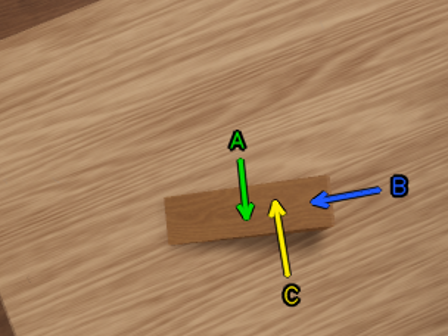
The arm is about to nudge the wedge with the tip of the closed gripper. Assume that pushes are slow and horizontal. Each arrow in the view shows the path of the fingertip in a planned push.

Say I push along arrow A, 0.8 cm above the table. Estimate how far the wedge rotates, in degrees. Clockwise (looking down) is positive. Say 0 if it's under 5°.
-34

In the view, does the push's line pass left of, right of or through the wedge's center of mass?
Left of it

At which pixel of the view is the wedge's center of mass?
(267, 209)

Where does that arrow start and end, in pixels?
From (240, 160) to (246, 217)
